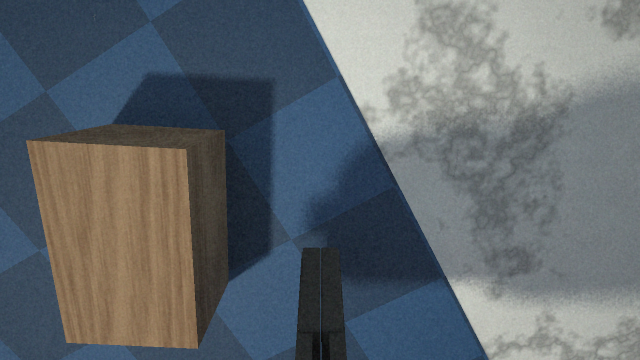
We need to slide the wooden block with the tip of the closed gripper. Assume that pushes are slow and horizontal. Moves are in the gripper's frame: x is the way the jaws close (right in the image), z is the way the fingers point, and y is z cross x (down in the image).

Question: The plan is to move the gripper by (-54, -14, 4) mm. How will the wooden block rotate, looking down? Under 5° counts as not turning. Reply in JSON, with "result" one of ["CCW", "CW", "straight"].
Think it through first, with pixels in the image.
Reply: The push goes from (320, 266) to (177, 232).
In the image, it goes mostly left.
The center of mass is at (151, 228). Projected to the push's height, it's at (154, 225).
The push's line passes through the center of mass.
Pushing left, through the center of mass, slides it with almost no turn.
Answer: {"result": "straight"}

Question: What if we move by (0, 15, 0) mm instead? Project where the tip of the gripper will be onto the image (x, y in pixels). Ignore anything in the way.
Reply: (320, 291)

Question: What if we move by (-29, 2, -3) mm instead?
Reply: (245, 276)

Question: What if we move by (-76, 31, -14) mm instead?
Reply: (132, 346)
